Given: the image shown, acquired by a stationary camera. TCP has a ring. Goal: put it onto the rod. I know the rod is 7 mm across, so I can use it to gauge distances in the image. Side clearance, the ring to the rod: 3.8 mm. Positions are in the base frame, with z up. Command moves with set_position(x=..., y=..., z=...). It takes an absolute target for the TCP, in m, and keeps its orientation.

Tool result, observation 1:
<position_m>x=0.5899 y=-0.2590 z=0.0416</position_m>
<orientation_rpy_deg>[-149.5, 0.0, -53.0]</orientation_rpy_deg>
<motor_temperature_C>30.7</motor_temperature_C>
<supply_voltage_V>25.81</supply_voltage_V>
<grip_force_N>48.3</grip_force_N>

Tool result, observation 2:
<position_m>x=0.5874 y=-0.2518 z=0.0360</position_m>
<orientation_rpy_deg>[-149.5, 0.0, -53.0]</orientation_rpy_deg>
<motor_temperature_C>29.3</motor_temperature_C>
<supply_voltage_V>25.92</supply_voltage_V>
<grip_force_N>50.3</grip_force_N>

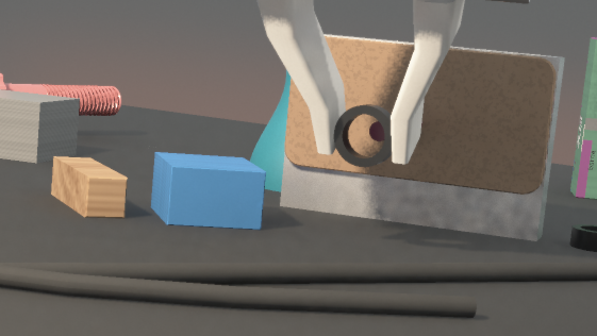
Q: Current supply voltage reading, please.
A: 25.92 V

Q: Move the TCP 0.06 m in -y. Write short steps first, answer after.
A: Now at x=0.5874 y=-0.2518 z=0.0360
Move by x=0.0000 y=-0.0600 z=0.0000
x: 0.5874 + 0.0000 = 0.5874
y: -0.2518 - 0.0600 = -0.3118
z: 0.0360 + 0.0000 = 0.0360
Answer: set_position(x=0.5874, y=-0.3118, z=0.0360)
